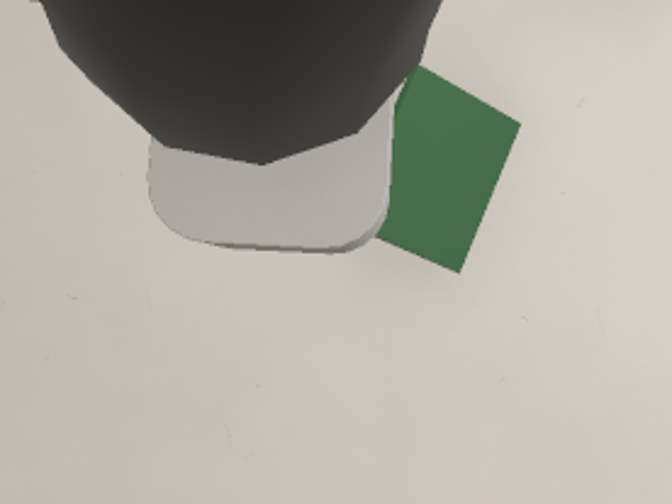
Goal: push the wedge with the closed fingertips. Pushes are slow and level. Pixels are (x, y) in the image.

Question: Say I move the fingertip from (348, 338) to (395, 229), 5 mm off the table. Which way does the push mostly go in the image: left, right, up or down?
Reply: up

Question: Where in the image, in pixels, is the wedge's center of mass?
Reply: (420, 165)

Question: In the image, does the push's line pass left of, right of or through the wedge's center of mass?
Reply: Through it

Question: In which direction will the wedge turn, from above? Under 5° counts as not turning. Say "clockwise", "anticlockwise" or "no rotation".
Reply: no rotation
